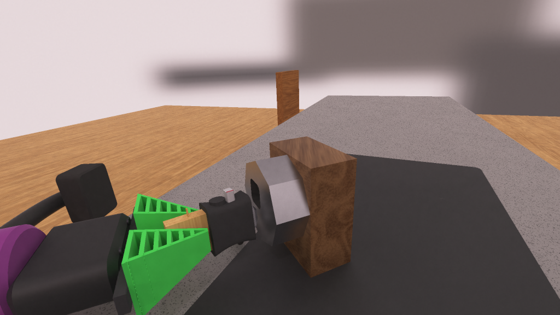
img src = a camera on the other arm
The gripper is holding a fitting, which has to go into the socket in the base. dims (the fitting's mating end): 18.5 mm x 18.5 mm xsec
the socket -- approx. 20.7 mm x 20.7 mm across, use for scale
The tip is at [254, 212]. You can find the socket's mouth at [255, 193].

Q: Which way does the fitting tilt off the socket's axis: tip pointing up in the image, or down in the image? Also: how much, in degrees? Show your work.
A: Tip at [254, 212]
30 mm back along its center line: [218, 225]
If it were straight, that would be at [216, 222]
The difference has a component of 3.0 px down in the image
At about 1.36 px/mm, that's 3.0 / 1.36 = 2.2 mm
Its back end leans asin(2.2 / 30) = 4° that way, so its tip points up in the image
Final answer: Up, 4 degrees

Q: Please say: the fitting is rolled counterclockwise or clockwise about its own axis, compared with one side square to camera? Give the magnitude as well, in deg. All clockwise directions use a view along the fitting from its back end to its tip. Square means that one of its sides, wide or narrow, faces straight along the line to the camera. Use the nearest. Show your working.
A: Across its tip, its midline runs from [253, 206] to [254, 218]
Square to the camera, that would run from [251, 206] to [256, 218]
So it's rolled about 27° clockwise
Final answer: Clockwise, 27 degrees

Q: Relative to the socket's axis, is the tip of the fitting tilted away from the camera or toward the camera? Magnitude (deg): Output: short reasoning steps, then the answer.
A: If it were straight, the fitting would be seen about 75° from end-on
It's seen about 68° from end-on
Its back end leans 75 - 68 = 7° toward the camera, so its tip points away from the camera
Final answer: Away, 7 degrees
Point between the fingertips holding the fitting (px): [207, 229]
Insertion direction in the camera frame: [0.90, -0.17, 0.39]
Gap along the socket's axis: 2.3 mm
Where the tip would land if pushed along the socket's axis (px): [256, 211]
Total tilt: 9 degrees
